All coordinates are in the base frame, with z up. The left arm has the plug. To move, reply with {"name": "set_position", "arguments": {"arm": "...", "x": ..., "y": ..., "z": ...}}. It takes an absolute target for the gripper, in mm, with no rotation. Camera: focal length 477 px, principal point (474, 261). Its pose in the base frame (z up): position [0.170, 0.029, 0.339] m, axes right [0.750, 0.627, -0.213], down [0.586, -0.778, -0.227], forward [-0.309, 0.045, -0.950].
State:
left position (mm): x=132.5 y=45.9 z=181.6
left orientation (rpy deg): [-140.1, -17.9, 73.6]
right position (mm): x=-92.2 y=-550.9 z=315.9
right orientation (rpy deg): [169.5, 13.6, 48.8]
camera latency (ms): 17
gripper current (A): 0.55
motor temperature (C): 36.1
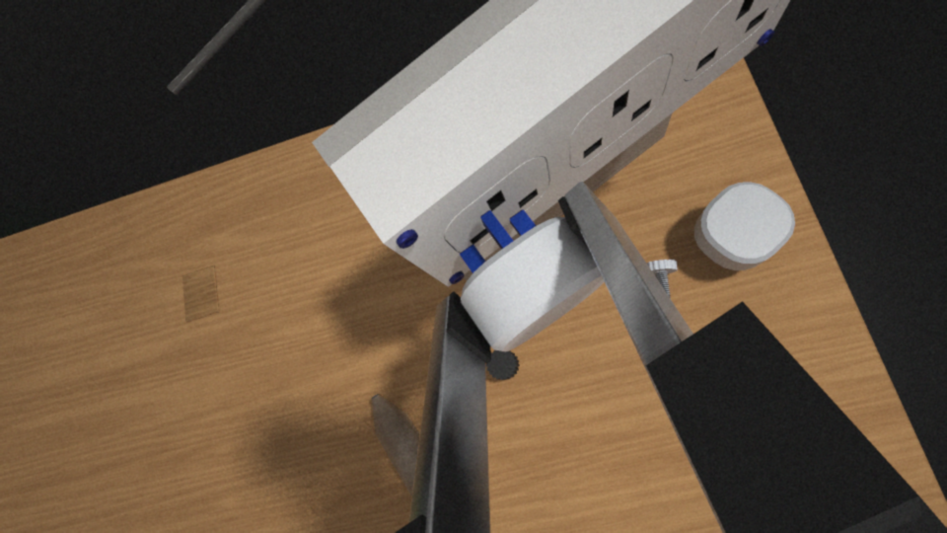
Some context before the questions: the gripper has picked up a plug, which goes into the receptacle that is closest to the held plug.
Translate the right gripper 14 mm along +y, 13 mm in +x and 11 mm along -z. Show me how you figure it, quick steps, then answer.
Now at x=-92.2 y=-550.9 z=315.9
Move by x=13.0 y=14.0 z=-11.0
x: -92.2 + 13.0 = -79.2
y: -550.9 + 14.0 = -536.9
z: 315.9 - 11.0 = 304.9
So: {"name": "set_position", "arguments": {"arm": "right", "x": -79.2, "y": -536.9, "z": 304.9}}

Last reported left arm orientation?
[-140.1, -17.9, 73.6]
